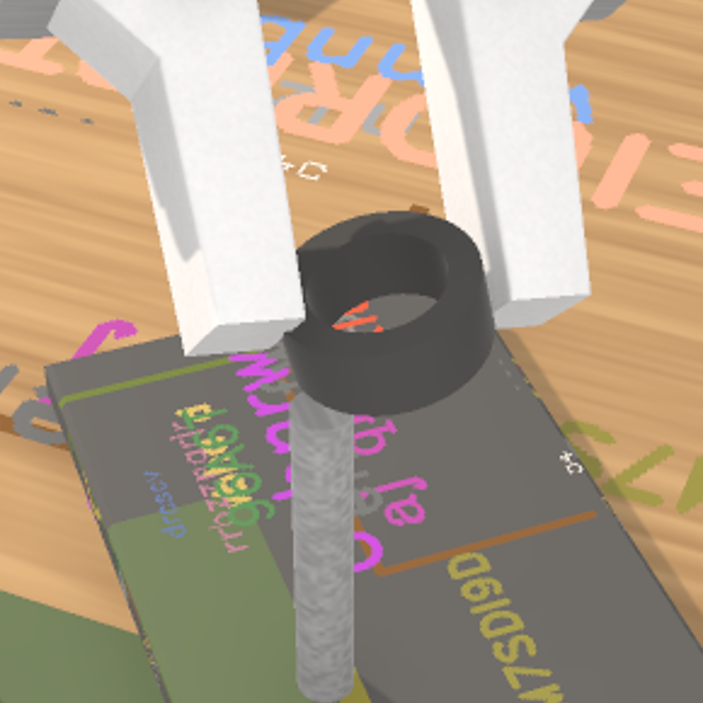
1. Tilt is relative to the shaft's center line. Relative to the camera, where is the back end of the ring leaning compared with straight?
Toward the camera
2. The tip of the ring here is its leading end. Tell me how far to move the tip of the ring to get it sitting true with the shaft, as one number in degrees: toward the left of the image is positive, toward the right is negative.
11°
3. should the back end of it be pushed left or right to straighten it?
right
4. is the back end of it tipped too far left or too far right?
left
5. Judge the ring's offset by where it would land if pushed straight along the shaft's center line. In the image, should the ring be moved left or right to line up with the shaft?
Left
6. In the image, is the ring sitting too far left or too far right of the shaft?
Right
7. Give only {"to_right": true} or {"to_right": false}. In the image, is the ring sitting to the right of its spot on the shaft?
{"to_right": true}
